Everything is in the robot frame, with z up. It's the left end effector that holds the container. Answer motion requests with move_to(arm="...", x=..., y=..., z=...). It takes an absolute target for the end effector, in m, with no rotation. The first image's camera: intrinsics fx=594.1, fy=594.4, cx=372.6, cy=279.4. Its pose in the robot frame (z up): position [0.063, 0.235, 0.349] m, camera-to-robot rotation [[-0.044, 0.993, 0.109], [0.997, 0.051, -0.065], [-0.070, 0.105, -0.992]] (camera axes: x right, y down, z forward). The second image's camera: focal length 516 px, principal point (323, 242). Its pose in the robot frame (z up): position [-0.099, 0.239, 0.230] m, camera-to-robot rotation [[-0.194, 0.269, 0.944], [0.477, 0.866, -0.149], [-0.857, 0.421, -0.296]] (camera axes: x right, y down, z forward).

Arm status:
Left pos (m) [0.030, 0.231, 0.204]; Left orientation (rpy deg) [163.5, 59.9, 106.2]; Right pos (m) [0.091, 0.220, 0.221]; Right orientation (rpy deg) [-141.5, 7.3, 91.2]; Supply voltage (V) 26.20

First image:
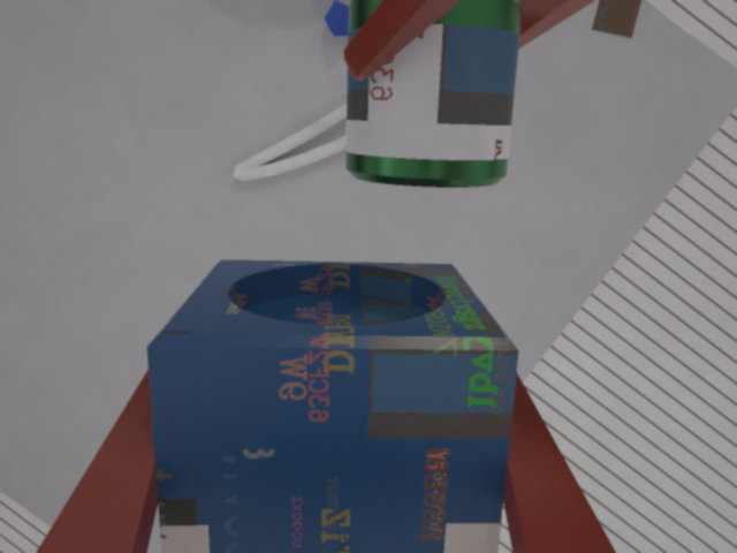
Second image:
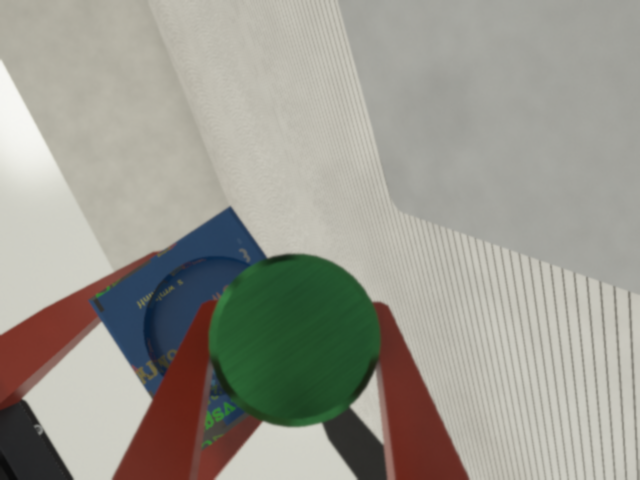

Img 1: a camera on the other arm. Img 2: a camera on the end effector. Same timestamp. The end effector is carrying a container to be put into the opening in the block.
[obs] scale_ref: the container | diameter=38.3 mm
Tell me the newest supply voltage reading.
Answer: 26.20 V
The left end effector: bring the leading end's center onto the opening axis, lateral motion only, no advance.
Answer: move_to(arm="left", x=0.033, y=0.213, z=0.225)
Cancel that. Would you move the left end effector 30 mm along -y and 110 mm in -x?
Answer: move_to(arm="left", x=-0.080, y=0.201, z=0.204)
